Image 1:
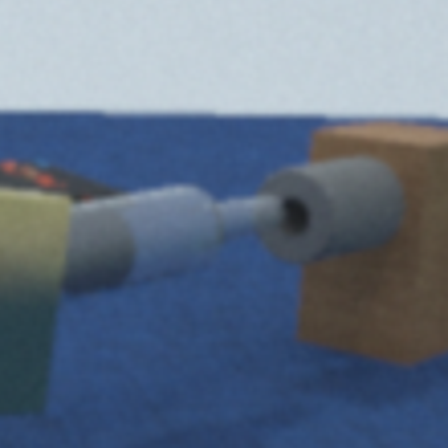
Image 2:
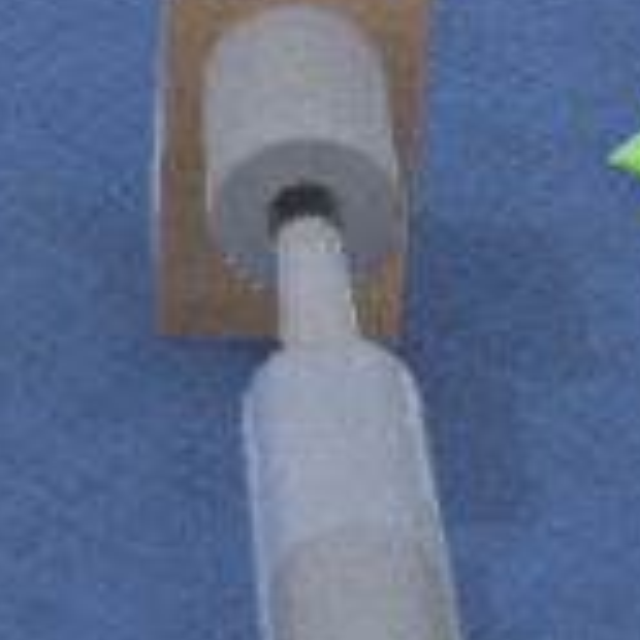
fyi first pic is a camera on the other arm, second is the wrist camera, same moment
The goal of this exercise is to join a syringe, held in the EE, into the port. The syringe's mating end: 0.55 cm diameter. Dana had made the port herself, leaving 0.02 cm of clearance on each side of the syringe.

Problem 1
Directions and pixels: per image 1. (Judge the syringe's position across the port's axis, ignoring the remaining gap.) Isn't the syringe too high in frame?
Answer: Yes

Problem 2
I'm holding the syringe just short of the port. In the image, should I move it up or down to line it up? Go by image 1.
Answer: down
